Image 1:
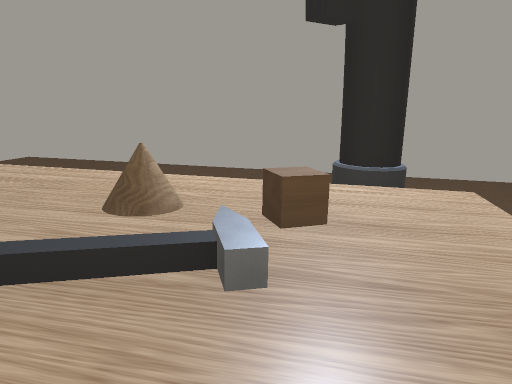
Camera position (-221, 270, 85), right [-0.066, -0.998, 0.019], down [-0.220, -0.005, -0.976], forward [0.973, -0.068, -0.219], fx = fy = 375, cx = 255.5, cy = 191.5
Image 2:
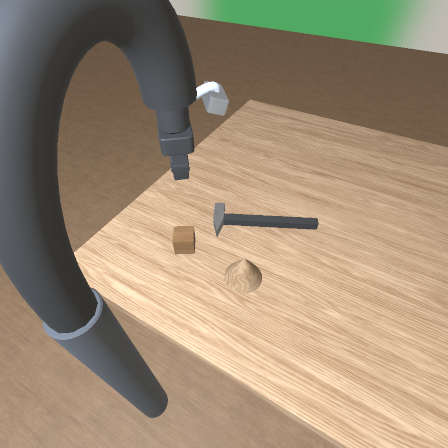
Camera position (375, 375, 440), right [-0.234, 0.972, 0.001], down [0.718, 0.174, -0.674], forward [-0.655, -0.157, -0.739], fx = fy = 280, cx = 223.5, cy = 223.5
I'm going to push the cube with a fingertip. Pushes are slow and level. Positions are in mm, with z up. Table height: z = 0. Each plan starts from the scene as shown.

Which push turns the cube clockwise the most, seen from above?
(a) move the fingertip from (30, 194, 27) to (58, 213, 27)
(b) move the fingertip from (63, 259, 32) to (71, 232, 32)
(b)
